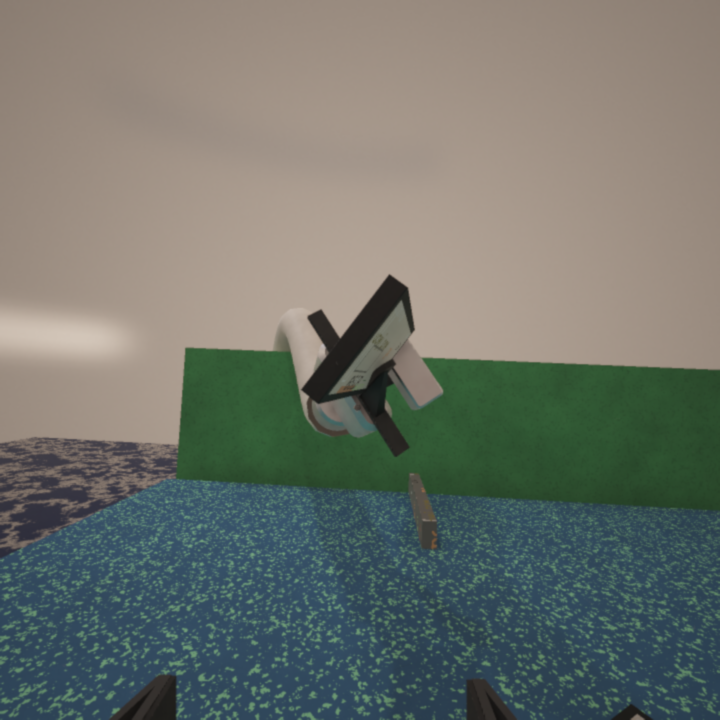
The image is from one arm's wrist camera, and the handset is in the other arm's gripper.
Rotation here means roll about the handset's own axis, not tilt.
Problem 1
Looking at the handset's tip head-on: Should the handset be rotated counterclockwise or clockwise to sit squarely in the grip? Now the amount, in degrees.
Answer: 18.6 deg clockwise
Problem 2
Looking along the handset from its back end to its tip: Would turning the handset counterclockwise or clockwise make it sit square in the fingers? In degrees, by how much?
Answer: 18.6 deg counterclockwise
